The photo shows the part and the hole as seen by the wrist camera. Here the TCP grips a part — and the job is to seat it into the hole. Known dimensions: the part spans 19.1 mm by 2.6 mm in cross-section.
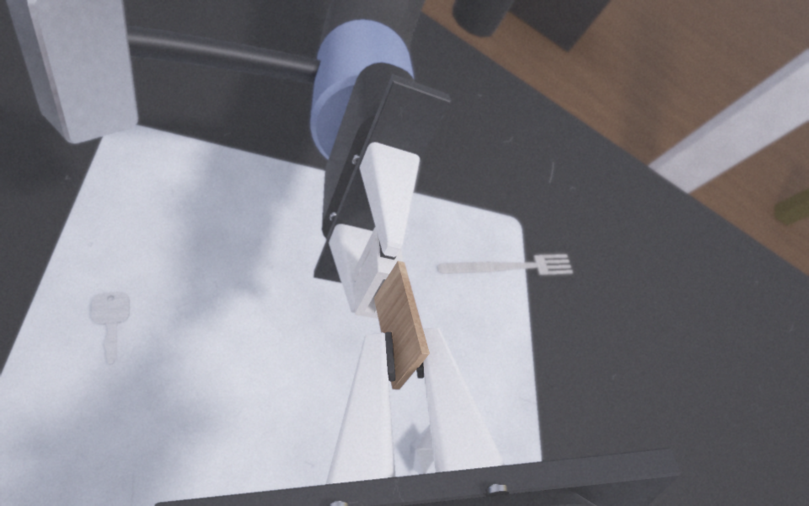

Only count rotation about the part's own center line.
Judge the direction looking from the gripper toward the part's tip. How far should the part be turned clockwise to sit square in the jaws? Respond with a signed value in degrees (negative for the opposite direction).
-30
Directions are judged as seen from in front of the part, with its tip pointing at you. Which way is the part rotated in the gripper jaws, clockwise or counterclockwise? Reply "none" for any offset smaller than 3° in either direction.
Counterclockwise
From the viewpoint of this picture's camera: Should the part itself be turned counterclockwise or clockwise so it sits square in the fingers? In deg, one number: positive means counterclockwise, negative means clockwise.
+30
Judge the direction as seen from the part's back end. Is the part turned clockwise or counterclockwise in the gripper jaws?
Clockwise
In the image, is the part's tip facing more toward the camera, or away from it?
Away
